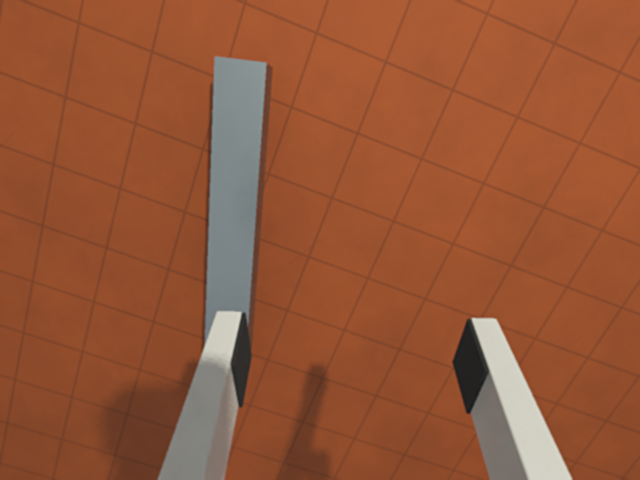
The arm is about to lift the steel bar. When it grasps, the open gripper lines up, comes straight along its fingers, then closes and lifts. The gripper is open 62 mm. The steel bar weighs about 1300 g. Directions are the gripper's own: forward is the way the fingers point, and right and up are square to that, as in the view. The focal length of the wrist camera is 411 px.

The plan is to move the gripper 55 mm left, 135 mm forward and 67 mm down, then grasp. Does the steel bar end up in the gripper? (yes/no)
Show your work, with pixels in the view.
Open fingertips: (207, 235) and (301, 238)
Their height above the table: 14 mm
Way in: clear.
The fingers overlap it by 19 mm from their tips.
Width at the pads: 28 mm
Once gripped, the pads press on it head-on.
Weight: about 1300 g
Center of mass: (235, 237)
The pads can hold that.
Answer: yes
